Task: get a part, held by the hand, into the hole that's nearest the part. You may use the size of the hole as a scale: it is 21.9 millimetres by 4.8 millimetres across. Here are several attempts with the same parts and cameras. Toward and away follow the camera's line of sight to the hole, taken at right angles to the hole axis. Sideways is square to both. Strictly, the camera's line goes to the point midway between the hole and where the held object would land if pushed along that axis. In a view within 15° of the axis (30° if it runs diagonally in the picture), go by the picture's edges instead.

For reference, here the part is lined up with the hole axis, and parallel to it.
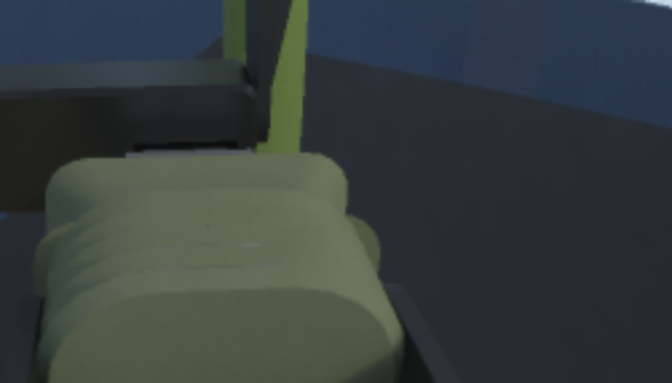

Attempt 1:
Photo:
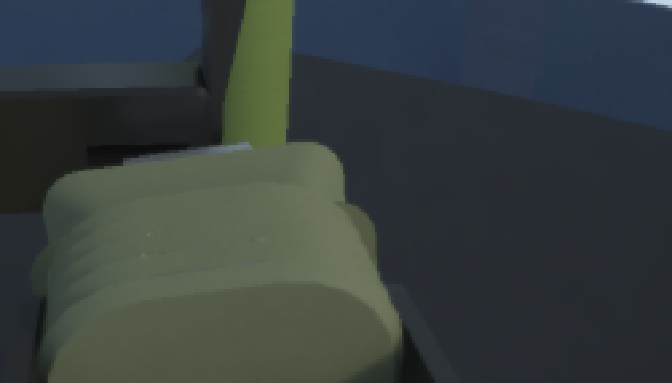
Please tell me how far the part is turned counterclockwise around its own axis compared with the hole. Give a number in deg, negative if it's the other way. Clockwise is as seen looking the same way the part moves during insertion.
+6.8

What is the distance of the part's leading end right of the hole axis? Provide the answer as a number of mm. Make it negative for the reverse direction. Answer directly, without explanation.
+9.9

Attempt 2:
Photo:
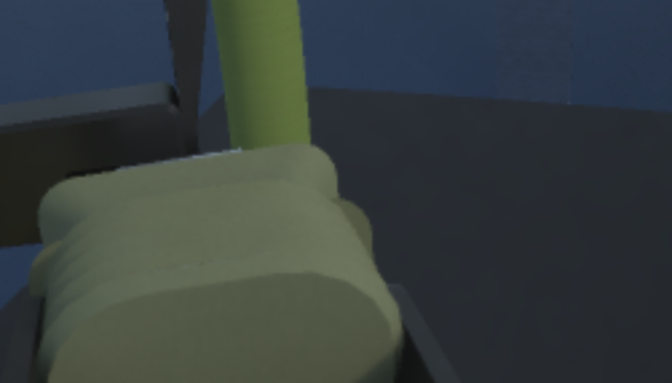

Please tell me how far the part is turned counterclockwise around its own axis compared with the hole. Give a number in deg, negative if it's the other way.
+0.7

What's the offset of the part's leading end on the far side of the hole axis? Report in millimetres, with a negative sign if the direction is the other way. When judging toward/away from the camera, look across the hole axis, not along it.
-3.2

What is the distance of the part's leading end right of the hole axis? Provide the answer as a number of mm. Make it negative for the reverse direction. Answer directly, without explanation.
+13.0

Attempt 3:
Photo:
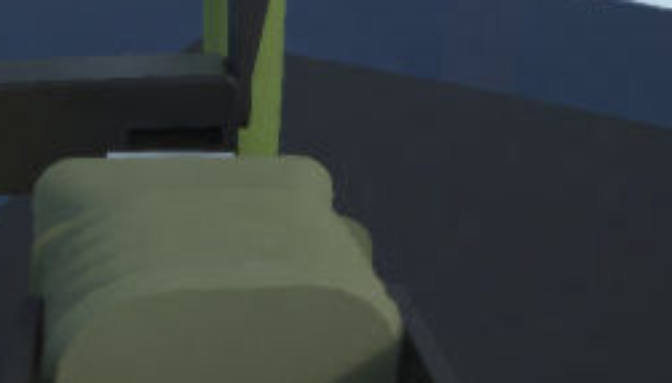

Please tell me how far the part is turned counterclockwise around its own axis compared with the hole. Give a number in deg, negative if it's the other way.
-2.9

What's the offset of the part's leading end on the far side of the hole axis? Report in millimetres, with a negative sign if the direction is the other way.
-4.2

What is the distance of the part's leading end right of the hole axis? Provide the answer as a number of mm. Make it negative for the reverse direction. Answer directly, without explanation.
-3.0

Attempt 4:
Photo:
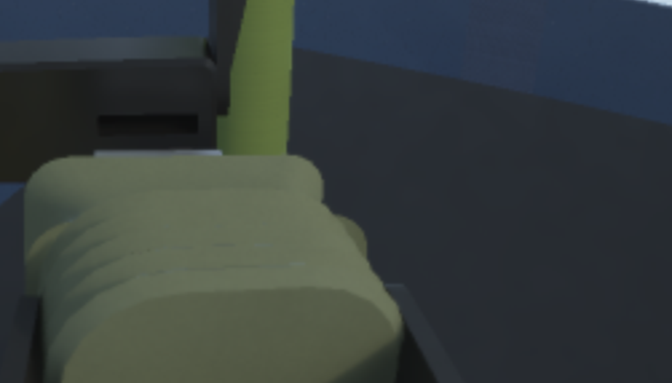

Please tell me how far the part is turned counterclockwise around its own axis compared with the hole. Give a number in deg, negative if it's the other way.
-3.8

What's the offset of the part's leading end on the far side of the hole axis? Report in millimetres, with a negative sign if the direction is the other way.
+3.1

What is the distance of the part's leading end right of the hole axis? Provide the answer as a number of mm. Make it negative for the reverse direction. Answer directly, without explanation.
+0.2

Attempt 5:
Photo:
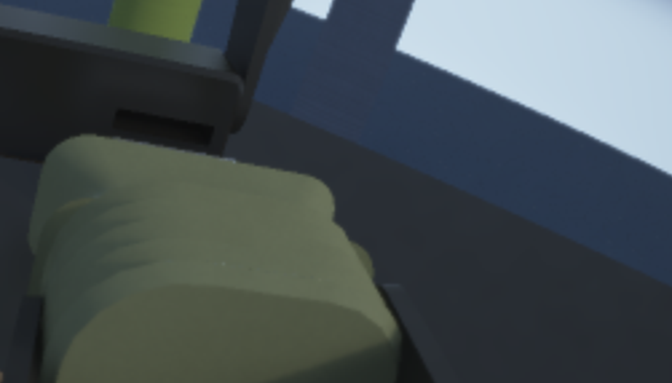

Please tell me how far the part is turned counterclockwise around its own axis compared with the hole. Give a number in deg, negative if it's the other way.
+1.0

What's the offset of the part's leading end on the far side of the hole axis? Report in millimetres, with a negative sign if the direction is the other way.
+2.3

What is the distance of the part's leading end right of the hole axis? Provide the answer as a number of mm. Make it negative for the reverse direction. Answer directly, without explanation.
-1.9

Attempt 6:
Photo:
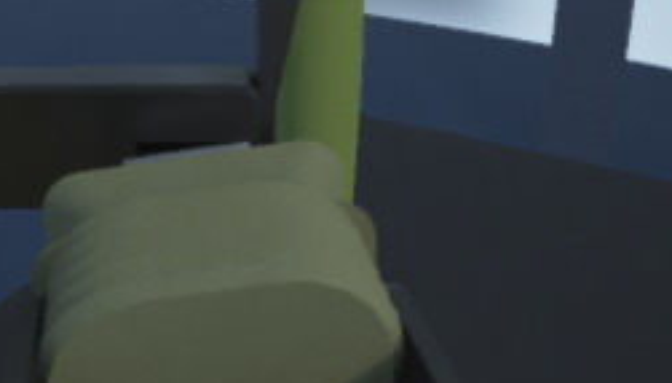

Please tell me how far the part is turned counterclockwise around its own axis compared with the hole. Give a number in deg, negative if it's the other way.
+7.4

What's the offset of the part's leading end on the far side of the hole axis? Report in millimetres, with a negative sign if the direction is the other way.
-0.2

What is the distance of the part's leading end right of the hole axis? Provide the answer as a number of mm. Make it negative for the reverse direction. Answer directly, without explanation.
-0.3

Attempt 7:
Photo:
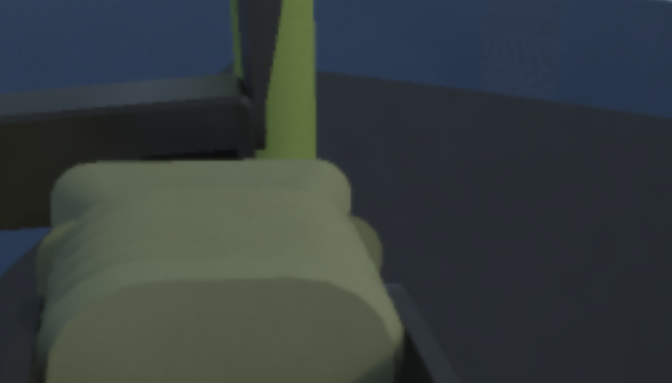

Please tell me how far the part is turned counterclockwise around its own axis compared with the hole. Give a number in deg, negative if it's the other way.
-3.7

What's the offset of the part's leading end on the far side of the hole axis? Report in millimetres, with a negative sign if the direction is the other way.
-4.1
